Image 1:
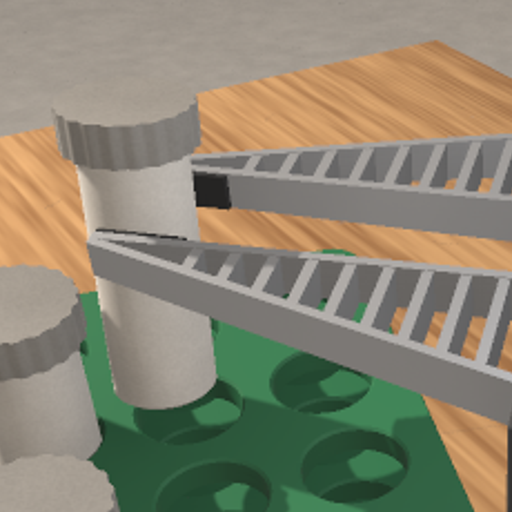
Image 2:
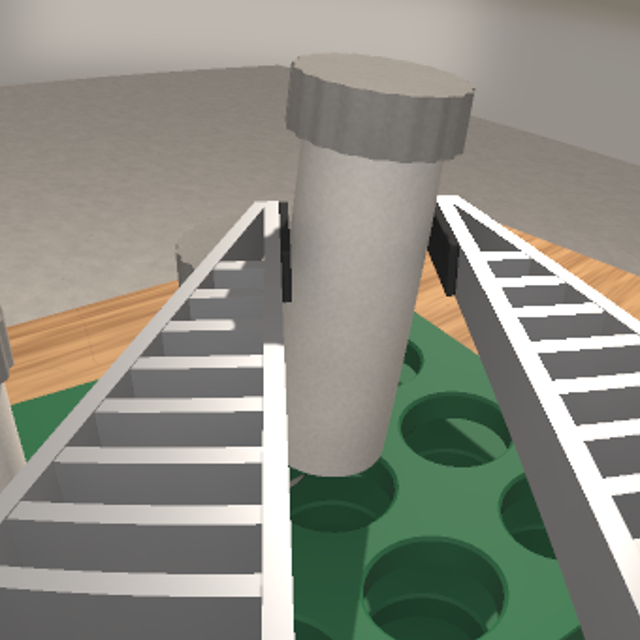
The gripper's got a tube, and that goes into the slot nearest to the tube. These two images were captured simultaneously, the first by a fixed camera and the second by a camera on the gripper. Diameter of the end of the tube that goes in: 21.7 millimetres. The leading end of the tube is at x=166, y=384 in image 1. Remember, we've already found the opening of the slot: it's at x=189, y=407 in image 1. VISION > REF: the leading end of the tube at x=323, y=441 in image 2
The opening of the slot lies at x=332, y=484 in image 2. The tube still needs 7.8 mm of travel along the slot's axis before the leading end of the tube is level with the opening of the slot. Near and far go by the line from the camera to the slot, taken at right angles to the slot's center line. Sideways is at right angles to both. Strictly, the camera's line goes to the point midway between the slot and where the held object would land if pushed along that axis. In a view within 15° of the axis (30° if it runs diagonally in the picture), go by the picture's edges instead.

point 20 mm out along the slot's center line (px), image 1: x=176, y=340
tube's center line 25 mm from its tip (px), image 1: x=152, y=288
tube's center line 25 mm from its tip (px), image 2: x=344, y=326
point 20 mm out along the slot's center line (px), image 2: x=334, y=401
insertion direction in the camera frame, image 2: [0.03, 0.91, 0.41]
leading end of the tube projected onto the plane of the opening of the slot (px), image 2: x=323, y=472
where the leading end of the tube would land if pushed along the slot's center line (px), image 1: x=171, y=410
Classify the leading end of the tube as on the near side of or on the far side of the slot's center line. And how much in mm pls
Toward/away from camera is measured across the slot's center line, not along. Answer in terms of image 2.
far side, 3 mm
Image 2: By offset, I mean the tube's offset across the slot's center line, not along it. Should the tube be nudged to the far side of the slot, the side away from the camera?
No
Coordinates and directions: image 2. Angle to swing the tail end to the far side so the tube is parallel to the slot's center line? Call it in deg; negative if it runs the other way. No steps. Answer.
-2
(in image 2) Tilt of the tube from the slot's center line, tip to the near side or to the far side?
near side
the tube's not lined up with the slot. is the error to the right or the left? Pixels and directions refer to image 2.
to the left
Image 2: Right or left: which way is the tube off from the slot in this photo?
It's off to the left.
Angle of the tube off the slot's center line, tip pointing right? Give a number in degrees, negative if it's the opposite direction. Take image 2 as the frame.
-7
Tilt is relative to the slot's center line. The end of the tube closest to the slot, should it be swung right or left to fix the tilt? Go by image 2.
It should be swung right.
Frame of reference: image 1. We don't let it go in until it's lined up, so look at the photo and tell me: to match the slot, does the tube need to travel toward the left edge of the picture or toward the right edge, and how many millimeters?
Toward the right edge, 4 mm
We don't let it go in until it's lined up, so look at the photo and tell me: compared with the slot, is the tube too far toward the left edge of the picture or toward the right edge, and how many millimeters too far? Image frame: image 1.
Toward the left edge, 4 mm
